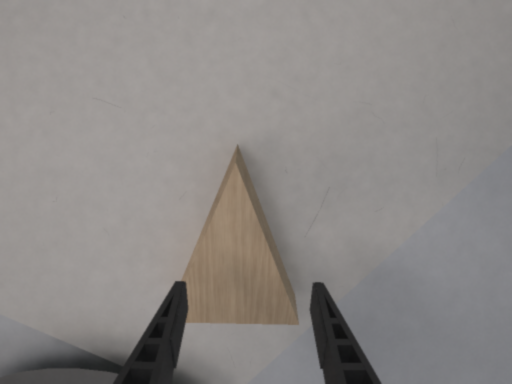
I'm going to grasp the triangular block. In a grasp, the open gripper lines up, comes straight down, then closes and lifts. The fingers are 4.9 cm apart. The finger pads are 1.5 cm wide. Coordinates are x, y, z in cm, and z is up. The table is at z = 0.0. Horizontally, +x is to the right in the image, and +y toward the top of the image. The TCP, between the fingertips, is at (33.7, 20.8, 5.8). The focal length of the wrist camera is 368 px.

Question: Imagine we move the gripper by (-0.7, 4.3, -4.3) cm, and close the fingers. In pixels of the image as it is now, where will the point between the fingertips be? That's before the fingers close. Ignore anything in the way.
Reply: (233, 154)

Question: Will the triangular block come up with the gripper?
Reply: Yes

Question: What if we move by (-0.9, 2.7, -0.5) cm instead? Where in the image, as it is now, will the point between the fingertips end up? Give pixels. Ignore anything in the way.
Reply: (226, 231)

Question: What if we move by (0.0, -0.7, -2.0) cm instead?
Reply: (249, 276)

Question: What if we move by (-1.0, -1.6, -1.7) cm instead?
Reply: (228, 296)

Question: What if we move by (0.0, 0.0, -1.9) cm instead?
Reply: (249, 265)

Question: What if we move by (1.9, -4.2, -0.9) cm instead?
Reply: (291, 349)

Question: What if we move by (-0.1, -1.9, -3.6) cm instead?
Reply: (248, 272)
